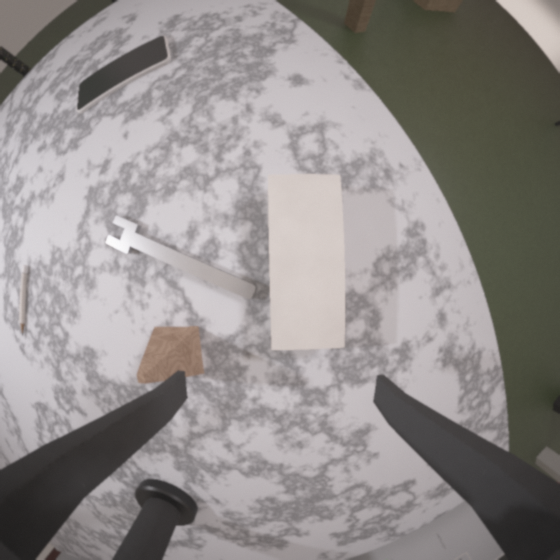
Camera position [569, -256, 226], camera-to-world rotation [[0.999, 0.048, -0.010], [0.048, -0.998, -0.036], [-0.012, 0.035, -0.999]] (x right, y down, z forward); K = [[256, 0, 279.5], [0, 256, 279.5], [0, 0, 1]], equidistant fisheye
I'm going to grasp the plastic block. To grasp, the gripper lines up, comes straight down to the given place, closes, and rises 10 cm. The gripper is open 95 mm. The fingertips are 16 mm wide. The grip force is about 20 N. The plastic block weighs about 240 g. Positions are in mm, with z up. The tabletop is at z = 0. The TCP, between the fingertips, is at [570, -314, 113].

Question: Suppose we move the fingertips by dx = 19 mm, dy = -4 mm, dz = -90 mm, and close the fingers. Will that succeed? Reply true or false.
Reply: true

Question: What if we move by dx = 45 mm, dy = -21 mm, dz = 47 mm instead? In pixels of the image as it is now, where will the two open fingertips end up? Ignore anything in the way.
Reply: [269, 496] and [484, 458]

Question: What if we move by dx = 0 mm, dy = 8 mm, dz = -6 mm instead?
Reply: [189, 367] and [373, 371]
